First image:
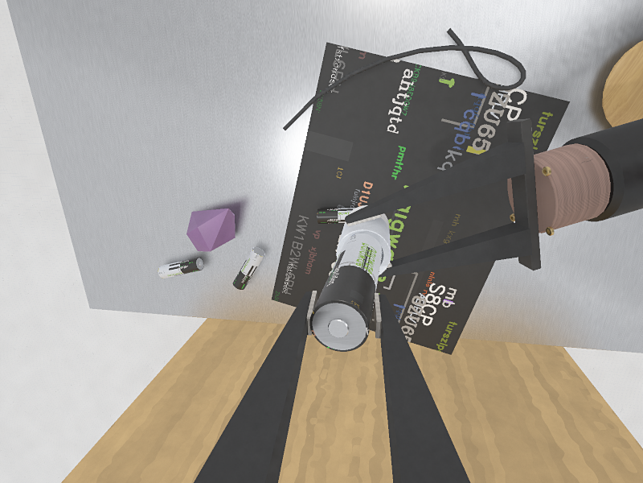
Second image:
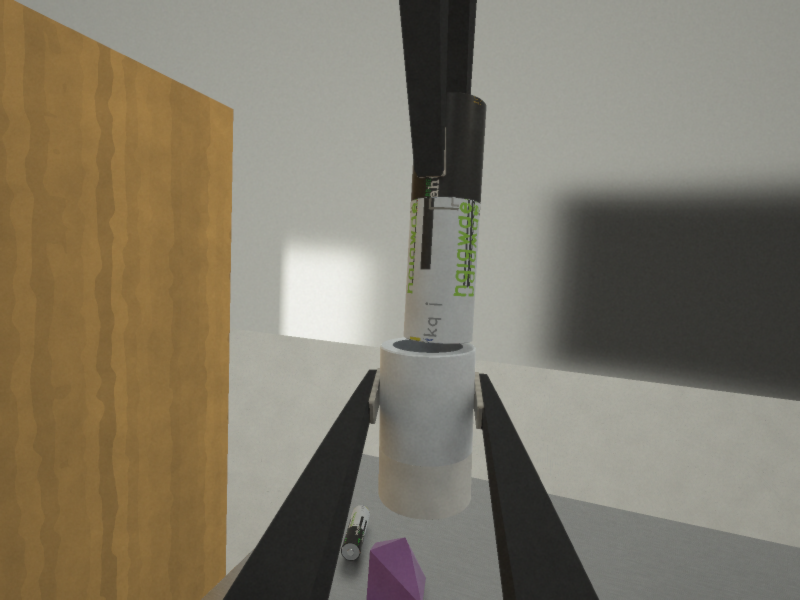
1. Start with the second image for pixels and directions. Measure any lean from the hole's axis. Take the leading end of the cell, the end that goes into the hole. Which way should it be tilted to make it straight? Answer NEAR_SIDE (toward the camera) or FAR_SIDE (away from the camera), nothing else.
FAR_SIDE
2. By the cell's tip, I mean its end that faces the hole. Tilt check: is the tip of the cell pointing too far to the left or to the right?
left
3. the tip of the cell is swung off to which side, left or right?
left
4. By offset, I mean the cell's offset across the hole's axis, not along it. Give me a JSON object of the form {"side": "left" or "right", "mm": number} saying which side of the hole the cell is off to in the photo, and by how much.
{"side": "right", "mm": 3.0}
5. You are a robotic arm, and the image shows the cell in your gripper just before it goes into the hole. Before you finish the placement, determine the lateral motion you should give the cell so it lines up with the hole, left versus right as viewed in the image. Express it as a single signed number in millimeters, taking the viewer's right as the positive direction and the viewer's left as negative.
-3.0 mm
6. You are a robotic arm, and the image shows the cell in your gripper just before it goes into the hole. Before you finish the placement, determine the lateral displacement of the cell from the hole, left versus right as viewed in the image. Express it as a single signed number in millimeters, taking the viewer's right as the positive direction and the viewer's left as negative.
+3.0 mm
